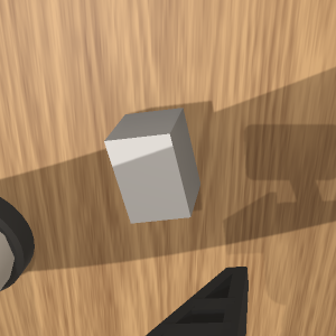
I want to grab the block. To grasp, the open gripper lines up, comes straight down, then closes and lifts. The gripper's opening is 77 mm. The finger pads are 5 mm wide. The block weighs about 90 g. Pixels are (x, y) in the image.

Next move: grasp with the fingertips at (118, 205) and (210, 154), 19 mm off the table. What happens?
It's held firmly, and lifts cleanly.
